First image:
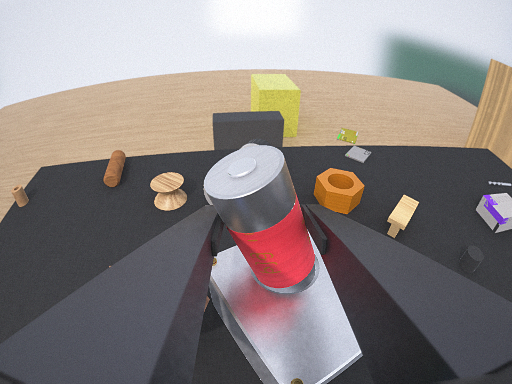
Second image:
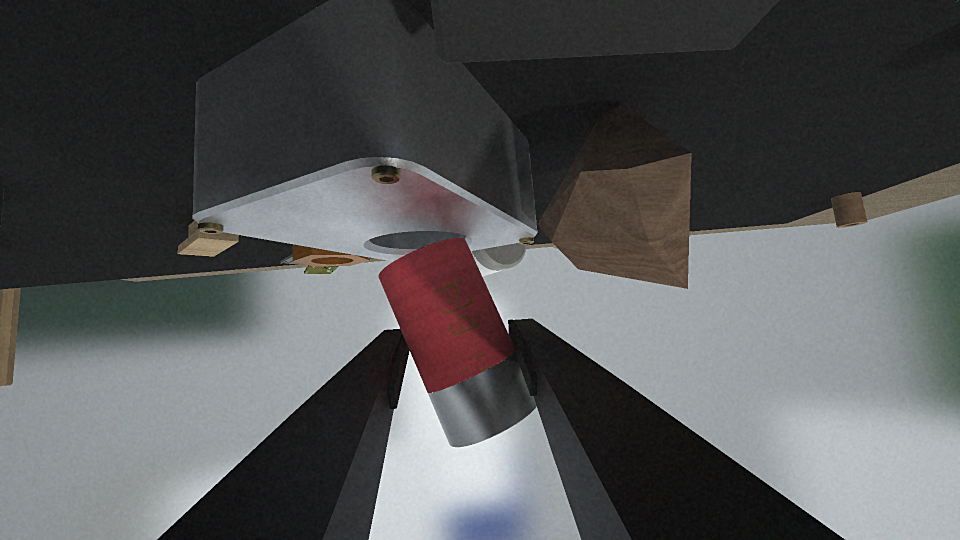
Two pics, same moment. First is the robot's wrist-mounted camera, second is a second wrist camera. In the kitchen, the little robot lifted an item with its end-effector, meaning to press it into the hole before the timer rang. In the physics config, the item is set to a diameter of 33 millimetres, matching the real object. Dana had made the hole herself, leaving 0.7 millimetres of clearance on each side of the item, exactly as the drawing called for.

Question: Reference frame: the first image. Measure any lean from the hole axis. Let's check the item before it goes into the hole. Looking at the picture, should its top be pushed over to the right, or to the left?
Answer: Right

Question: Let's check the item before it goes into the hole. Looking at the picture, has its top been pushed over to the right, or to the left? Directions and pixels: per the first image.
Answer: Left

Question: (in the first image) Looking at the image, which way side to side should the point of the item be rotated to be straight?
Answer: Left

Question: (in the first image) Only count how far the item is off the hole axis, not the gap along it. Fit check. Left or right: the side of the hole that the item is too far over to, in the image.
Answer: Left

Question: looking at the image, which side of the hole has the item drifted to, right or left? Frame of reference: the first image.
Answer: left

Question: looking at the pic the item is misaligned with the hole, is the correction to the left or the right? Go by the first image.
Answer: to the right

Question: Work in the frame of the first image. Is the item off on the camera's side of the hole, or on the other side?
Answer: the camera's side

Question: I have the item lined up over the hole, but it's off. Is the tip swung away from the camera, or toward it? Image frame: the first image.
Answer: Away from the camera.
